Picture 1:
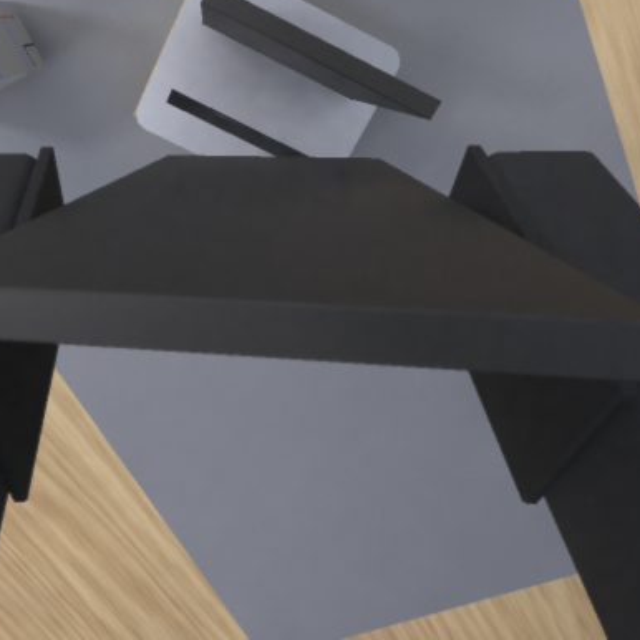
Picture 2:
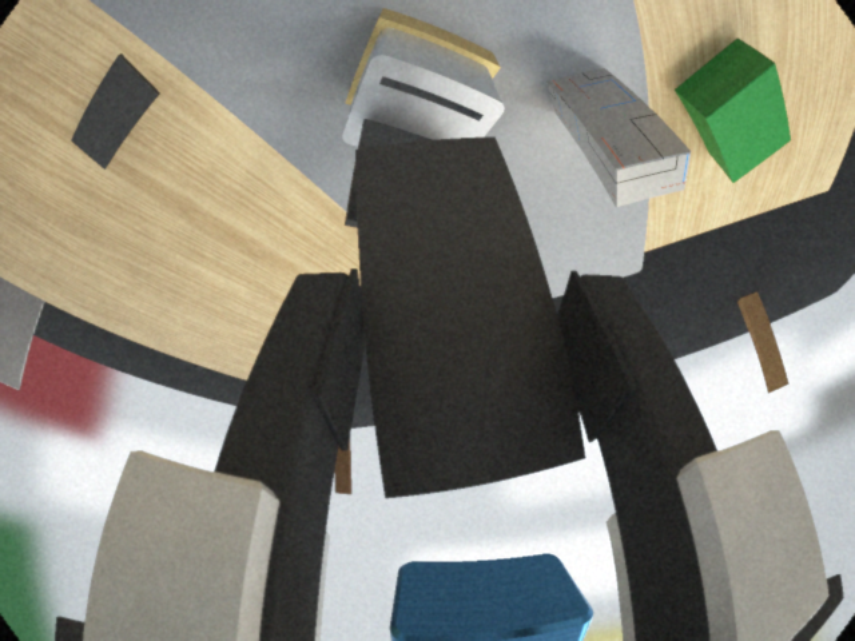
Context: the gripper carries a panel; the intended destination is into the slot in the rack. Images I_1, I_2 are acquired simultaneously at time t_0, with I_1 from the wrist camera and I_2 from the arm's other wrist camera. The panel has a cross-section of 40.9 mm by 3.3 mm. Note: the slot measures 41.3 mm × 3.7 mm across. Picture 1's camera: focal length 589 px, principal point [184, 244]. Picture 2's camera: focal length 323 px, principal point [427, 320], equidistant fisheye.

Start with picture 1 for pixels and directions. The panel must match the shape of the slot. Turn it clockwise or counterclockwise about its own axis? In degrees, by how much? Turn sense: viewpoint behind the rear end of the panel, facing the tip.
26 degrees clockwise
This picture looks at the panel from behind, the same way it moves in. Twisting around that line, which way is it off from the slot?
Counterclockwise.
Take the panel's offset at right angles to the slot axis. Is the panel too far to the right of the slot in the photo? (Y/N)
Y
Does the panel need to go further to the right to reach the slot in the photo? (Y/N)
N
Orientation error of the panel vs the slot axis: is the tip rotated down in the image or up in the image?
down
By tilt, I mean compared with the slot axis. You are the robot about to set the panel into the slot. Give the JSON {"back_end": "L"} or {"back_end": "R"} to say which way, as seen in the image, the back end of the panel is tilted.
{"back_end": "L"}
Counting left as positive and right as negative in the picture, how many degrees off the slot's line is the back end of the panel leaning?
7°
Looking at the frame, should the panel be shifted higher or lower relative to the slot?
Higher
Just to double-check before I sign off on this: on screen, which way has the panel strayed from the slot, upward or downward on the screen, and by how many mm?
Downward, 2.5 mm
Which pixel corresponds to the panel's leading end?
[270, 164]
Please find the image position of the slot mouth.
[243, 132]
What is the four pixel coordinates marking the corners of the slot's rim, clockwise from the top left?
[172, 88], [319, 161], [312, 174], [165, 102]
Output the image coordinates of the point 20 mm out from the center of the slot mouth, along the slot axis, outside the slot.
[248, 142]
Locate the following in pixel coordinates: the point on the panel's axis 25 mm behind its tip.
[268, 180]
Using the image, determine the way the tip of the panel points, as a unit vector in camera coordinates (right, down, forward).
[0.15, -0.23, 0.96]
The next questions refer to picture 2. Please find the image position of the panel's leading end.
[426, 144]
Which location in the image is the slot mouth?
[433, 98]
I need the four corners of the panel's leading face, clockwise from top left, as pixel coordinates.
[355, 149], [494, 136], [493, 144], [357, 157]
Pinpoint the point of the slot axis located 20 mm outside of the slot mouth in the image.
[436, 126]
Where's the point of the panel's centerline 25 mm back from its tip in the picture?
[440, 208]
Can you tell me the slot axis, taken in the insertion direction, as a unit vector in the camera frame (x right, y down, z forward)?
[-0.02, -0.93, 0.37]
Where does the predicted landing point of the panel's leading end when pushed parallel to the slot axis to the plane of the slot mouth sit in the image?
[424, 92]
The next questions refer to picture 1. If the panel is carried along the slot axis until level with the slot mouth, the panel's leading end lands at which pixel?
[256, 142]
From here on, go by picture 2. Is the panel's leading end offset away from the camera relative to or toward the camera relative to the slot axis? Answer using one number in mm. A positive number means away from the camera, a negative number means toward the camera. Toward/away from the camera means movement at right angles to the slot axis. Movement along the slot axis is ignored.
-2.7
